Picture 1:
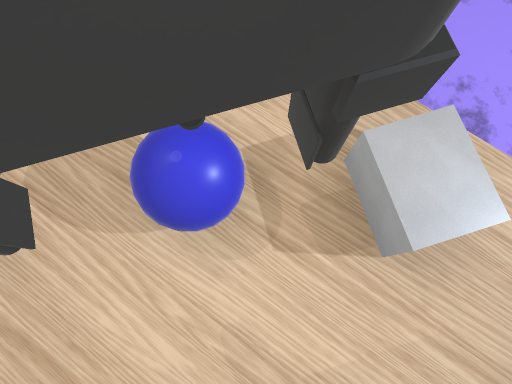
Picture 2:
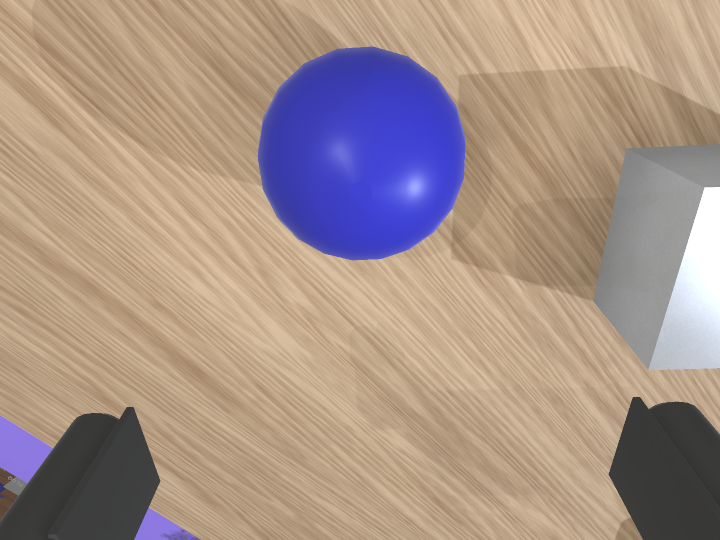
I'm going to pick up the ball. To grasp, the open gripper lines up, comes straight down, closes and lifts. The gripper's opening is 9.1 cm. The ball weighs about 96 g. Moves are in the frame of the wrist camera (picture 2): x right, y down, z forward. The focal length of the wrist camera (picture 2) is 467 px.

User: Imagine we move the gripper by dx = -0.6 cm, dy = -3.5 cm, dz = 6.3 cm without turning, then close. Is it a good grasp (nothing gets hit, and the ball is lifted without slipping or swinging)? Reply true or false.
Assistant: false
